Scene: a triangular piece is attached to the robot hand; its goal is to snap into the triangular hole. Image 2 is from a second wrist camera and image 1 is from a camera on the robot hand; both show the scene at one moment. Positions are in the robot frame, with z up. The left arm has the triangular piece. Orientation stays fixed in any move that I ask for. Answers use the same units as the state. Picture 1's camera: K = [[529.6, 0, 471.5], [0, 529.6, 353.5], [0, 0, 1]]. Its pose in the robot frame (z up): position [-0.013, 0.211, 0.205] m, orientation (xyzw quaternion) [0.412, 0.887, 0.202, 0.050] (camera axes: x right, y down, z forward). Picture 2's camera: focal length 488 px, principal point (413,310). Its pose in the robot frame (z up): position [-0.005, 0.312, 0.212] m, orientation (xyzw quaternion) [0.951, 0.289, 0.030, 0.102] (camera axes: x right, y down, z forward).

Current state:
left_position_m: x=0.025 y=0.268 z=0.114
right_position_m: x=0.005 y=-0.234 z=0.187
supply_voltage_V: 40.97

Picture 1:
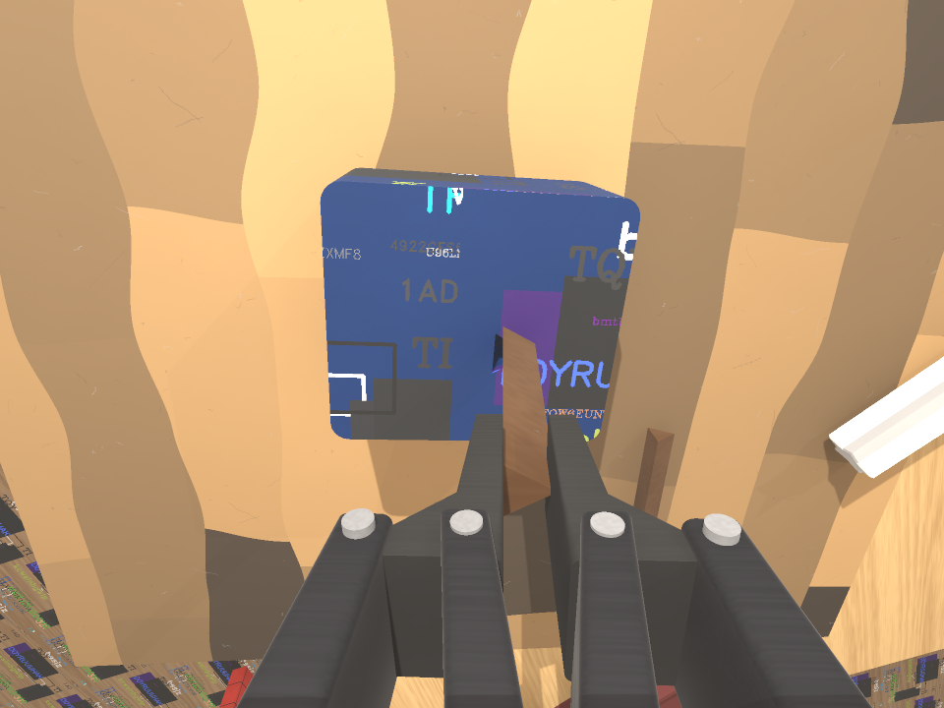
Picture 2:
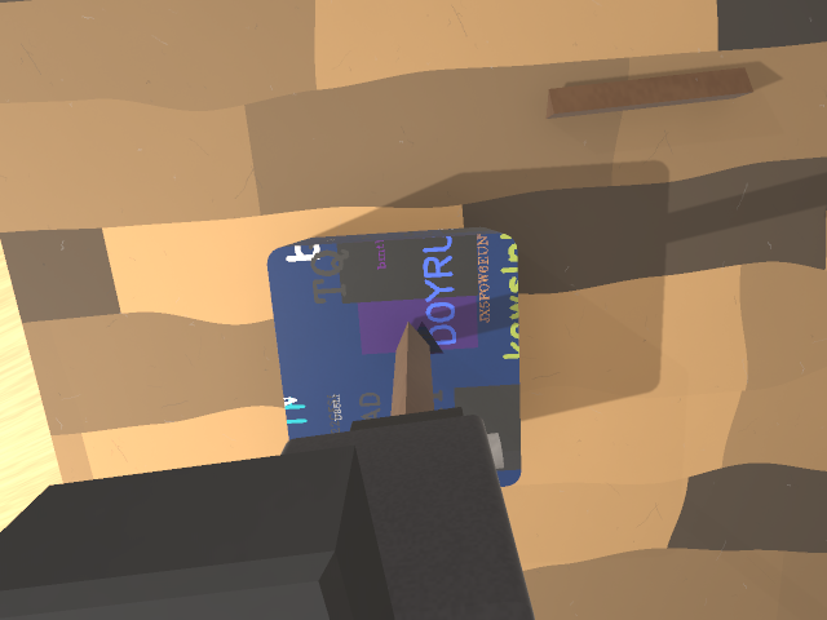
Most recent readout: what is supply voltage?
40.97 V

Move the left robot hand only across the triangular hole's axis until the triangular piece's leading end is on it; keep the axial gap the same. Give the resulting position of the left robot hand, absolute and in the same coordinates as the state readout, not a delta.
x=0.029 y=0.269 z=0.114
